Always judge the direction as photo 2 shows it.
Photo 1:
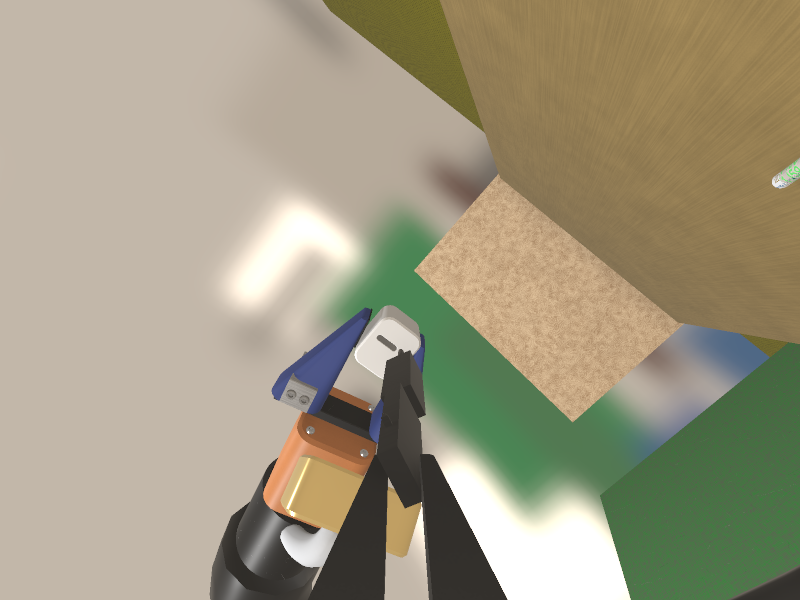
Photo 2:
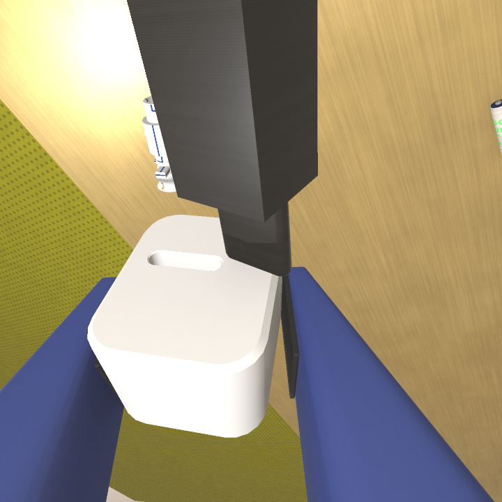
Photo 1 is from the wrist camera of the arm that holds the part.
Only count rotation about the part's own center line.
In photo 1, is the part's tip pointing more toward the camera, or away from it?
Away

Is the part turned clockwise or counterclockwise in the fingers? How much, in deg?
Counterclockwise, 26°
